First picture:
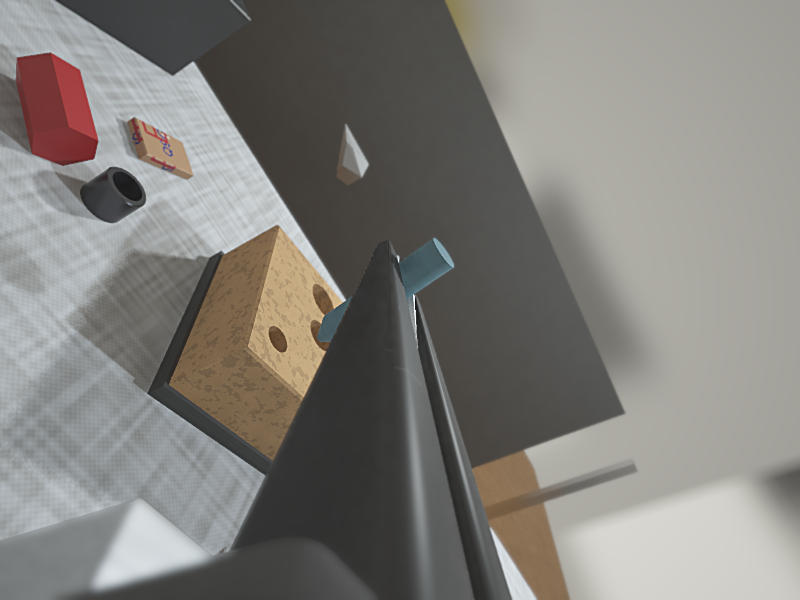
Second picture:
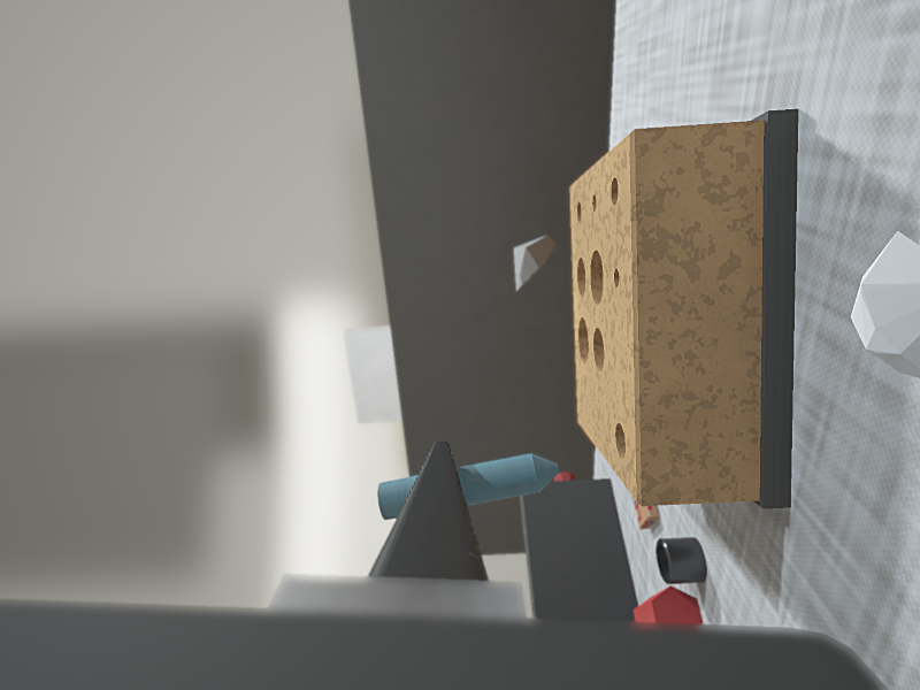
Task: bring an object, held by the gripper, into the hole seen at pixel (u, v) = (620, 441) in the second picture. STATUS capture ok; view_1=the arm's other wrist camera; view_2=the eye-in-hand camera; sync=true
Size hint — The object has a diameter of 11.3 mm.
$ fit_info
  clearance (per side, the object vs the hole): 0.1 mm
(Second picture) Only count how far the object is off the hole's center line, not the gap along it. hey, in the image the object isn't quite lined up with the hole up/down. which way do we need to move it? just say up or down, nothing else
up
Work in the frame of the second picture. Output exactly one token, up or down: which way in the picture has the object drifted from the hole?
down
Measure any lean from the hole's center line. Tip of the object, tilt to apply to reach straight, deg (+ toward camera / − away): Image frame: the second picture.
-5°
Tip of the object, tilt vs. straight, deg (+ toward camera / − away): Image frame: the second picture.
5°
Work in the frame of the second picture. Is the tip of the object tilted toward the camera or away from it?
toward
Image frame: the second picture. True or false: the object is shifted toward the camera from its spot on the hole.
True
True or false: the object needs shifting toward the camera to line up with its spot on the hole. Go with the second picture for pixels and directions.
False
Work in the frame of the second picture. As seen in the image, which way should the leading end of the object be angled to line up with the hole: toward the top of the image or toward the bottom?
bottom
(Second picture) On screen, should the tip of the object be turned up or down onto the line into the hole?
down
